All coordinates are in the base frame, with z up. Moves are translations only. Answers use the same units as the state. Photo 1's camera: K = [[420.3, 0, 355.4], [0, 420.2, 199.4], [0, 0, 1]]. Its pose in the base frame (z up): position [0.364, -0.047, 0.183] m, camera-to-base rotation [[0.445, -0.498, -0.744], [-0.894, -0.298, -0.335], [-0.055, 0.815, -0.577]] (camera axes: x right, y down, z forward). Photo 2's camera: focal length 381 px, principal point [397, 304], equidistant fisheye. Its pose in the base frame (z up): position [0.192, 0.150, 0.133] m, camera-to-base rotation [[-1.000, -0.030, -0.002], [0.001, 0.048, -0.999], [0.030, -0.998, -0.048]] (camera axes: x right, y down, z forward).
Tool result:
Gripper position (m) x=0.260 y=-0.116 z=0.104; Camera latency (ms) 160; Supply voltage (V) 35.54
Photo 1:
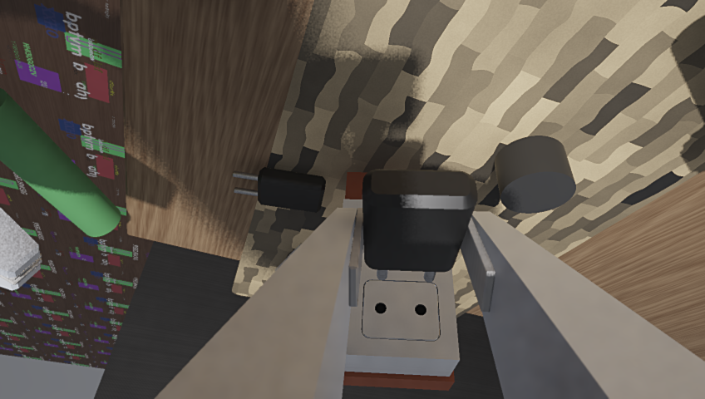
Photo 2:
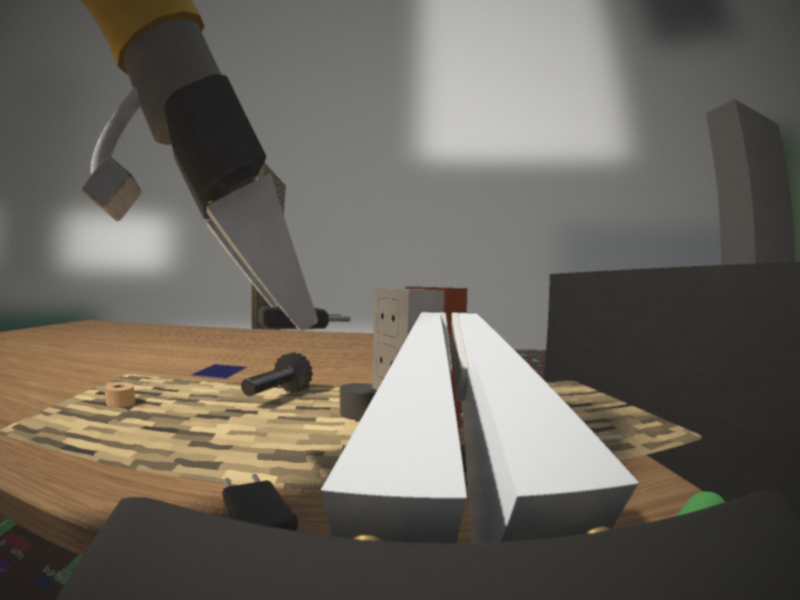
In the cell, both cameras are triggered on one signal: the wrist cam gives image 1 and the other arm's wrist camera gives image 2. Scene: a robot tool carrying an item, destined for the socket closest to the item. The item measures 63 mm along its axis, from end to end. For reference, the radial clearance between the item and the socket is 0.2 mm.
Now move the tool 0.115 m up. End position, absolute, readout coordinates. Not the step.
x=0.260 y=-0.116 z=0.219
